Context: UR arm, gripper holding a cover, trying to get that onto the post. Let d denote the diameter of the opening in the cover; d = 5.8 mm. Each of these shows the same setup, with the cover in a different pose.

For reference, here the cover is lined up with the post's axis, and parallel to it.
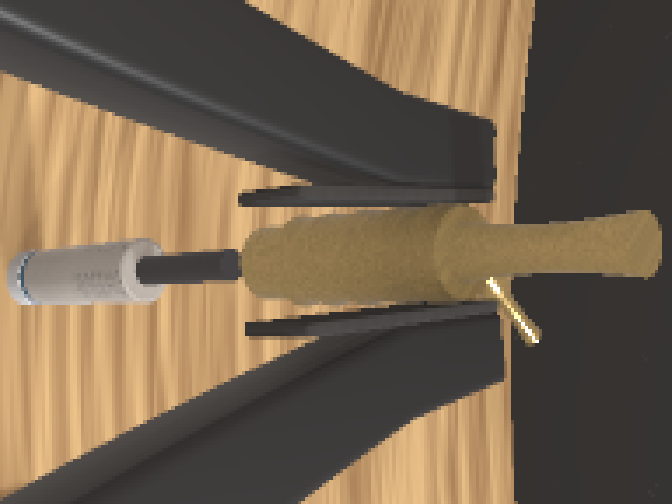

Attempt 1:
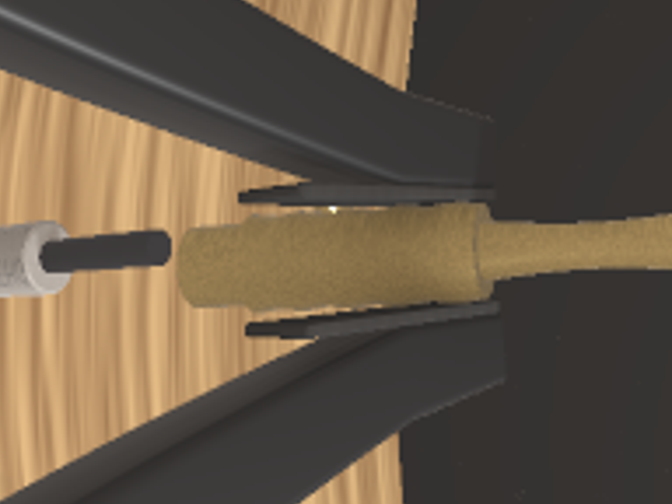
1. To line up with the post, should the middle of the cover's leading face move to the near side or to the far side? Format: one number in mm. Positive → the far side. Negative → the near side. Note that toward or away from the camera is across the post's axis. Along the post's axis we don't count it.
0.0
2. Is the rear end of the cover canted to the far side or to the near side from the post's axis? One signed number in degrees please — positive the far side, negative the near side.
16

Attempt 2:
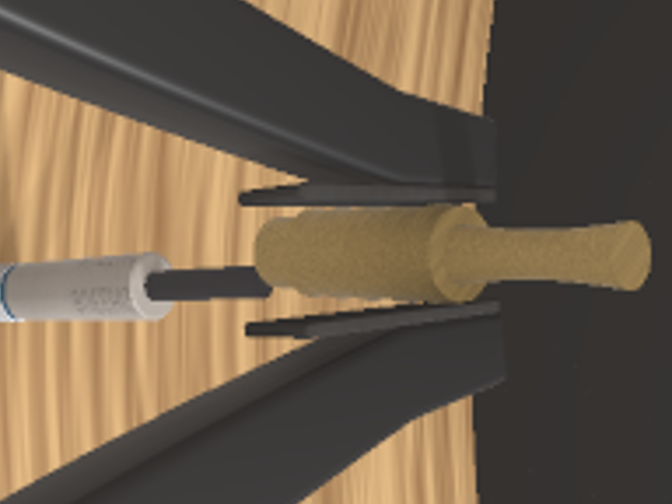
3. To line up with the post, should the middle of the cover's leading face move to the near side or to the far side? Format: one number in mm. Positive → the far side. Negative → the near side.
-3.2
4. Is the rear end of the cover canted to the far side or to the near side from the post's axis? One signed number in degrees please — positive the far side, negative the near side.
-10

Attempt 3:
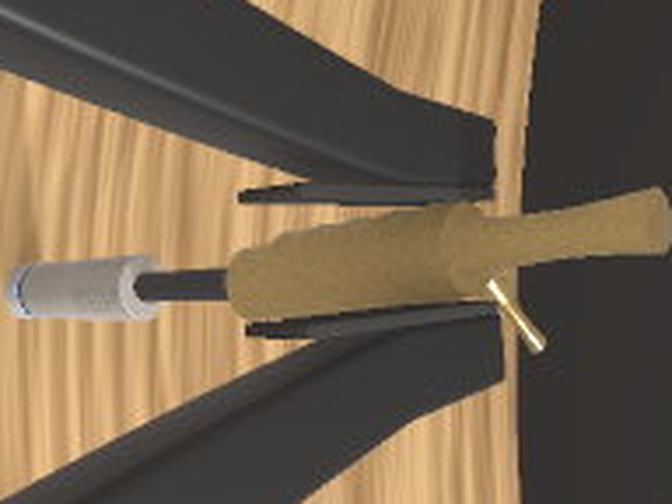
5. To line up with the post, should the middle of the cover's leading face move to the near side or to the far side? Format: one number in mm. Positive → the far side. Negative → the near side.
1.5
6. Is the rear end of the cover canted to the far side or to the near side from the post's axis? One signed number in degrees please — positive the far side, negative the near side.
5

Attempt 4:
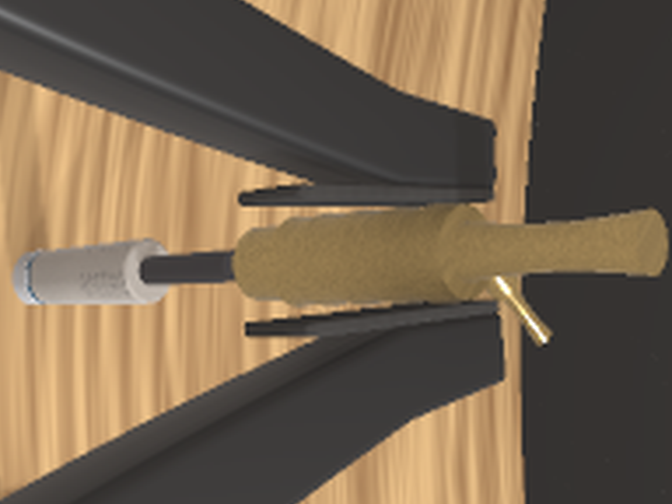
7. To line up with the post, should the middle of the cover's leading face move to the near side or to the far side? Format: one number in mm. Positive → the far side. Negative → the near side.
1.6
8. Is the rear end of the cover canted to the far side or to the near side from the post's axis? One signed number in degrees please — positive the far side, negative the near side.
3

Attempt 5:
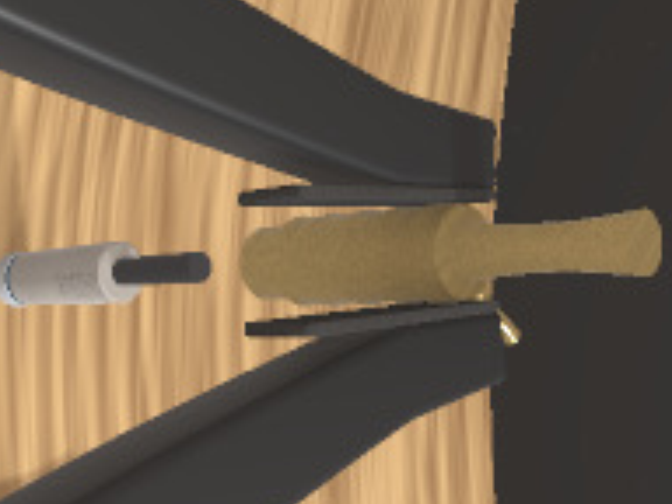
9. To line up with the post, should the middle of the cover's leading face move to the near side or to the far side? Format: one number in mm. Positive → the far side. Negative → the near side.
-0.1
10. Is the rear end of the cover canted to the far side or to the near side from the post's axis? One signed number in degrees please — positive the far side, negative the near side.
0
